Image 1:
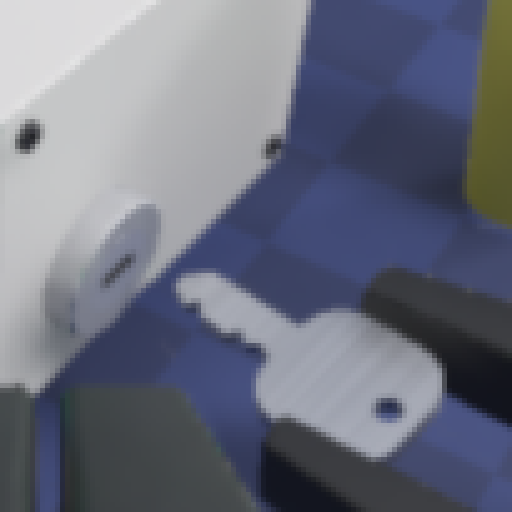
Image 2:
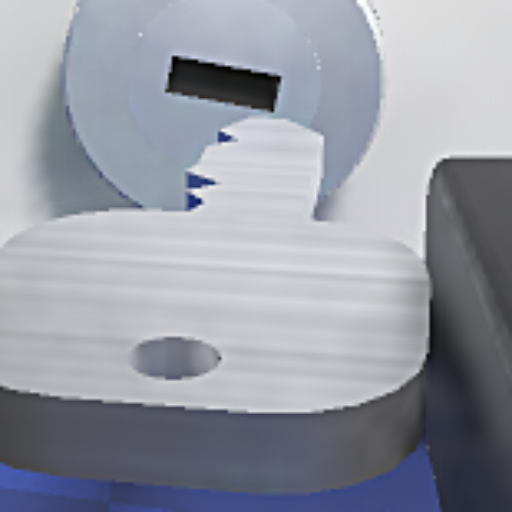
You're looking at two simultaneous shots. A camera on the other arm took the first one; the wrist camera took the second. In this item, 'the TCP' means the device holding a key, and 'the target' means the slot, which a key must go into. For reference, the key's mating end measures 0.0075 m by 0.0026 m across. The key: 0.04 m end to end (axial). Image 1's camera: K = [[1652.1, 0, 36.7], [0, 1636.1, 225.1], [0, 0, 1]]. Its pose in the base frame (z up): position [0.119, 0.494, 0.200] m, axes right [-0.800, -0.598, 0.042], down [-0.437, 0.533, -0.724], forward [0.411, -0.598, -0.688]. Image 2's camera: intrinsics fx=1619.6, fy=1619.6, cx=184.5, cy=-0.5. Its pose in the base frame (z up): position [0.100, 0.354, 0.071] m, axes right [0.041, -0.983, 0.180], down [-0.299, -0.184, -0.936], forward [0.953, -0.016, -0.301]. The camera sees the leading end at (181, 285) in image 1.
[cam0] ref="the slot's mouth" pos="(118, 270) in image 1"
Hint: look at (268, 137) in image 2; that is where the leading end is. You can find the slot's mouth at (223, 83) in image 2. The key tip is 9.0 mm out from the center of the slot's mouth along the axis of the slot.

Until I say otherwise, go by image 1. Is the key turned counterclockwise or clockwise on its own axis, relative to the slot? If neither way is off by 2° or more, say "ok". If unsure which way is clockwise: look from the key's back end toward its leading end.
Counterclockwise

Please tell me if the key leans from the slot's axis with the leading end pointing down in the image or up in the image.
Up

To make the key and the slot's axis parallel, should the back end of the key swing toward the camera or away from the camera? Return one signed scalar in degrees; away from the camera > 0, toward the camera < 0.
7

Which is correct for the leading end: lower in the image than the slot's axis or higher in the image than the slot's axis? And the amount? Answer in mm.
2.5 mm higher

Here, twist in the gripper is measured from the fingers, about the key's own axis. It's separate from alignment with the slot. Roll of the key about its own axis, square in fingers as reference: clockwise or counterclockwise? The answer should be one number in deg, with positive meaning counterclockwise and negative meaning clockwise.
0

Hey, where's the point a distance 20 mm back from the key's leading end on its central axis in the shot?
(293, 356)

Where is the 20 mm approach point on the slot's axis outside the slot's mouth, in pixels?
(236, 334)

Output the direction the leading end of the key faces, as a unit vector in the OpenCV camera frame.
[-0.71, -0.47, 0.52]

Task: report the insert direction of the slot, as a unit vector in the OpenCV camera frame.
[-0.80, -0.44, 0.41]

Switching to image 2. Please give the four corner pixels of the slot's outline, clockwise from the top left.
(172, 55), (281, 75), (273, 112), (165, 92)

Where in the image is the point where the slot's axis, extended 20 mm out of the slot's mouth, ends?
(217, 205)

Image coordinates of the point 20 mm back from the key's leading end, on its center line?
(224, 256)

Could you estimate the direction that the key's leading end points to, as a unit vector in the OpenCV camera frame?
[0.16, -0.23, 0.96]

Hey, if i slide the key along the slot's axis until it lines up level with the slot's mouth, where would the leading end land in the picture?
(267, 87)

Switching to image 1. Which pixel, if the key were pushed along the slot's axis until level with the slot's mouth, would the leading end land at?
(130, 257)

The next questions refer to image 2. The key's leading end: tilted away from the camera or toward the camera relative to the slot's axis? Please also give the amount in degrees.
4° away
